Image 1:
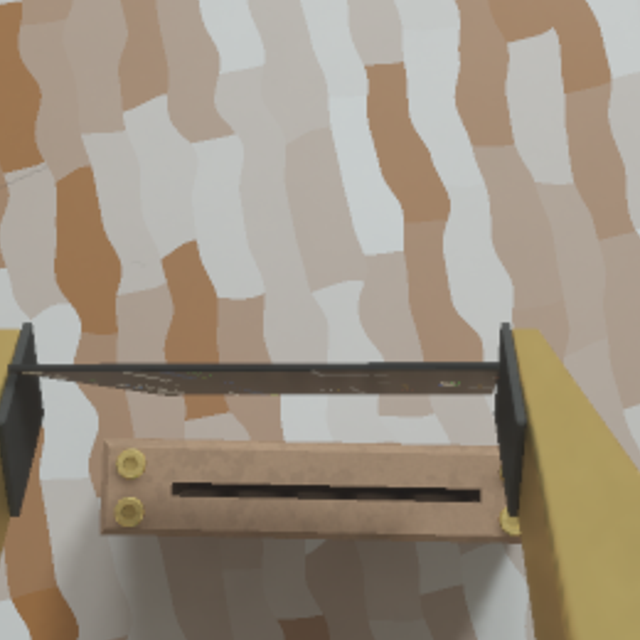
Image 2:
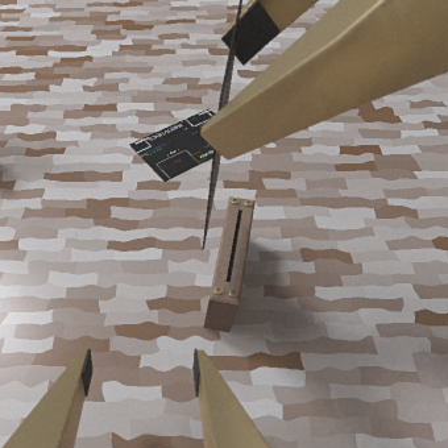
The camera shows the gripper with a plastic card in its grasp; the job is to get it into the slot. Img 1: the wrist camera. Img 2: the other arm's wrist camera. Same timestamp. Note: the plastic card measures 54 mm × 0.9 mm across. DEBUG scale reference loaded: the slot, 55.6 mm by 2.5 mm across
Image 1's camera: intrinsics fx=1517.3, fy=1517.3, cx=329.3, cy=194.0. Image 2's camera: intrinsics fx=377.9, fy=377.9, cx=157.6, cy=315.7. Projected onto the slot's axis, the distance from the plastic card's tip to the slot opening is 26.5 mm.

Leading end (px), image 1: [327, 392]
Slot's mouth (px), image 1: [326, 492]
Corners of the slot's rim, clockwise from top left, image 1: [171, 482], [480, 488], [480, 502], [171, 496]
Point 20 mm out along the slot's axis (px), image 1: [325, 497]
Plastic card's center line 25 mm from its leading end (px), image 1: [310, 387]
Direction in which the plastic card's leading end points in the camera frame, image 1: [0.10, 0.16, 0.98]
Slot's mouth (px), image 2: [234, 244]
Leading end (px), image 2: [211, 207]
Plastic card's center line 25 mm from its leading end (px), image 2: [215, 174]
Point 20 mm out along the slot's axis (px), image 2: [240, 221]
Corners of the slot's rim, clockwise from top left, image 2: [238, 209], [242, 210], [230, 282], [225, 281]
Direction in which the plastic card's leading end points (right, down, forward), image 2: [0.05, 0.38, 0.92]
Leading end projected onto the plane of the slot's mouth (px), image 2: [206, 239]
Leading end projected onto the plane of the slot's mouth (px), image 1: [327, 396]

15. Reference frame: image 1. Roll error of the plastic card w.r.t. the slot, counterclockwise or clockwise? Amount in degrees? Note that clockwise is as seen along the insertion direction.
1.2° counterclockwise

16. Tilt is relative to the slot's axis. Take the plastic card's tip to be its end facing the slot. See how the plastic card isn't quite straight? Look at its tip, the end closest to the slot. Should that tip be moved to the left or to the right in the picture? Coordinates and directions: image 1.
Left

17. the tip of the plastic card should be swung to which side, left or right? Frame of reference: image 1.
left

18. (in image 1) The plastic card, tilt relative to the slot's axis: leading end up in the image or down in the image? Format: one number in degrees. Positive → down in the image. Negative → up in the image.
+0.5

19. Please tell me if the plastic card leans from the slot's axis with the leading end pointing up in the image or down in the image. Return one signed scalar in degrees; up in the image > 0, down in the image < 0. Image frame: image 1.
-0.5

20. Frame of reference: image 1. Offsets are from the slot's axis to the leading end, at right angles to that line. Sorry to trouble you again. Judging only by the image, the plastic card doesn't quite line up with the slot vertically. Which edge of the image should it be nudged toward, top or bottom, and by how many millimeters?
Bottom, 17.2 mm

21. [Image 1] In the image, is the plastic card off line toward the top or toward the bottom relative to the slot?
Toward the top
